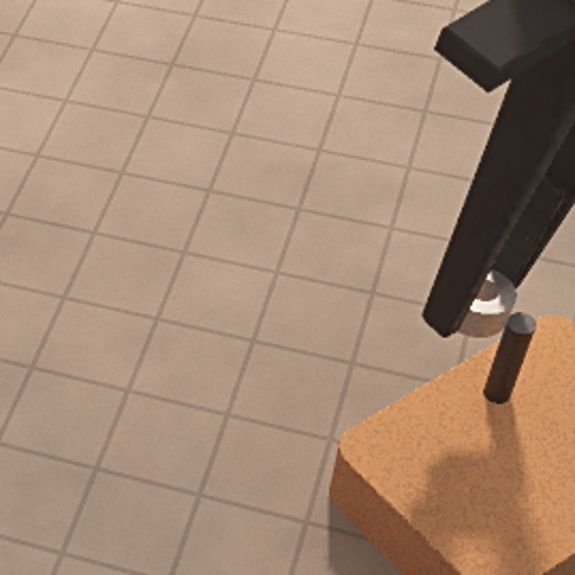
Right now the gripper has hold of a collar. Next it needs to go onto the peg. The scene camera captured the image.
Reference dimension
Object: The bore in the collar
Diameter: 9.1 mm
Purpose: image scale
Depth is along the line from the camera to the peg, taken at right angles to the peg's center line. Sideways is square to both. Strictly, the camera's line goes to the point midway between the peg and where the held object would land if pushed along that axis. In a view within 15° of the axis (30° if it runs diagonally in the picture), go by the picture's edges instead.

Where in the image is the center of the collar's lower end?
x=472, y=314
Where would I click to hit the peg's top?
x=521, y=322
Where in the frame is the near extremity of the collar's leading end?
x=464, y=336
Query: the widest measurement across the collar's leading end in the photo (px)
70 px
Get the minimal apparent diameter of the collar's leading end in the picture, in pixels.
45 px
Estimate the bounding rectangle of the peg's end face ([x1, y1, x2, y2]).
[507, 312, 536, 333]
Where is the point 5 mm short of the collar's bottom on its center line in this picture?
x=477, y=300
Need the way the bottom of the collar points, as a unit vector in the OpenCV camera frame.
[-0.04, 0.63, 0.77]
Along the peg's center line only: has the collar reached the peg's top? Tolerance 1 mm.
Yes
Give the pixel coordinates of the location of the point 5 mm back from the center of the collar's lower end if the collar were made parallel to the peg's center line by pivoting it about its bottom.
x=476, y=301
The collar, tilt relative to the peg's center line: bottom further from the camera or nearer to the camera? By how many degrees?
Nearer, 4°
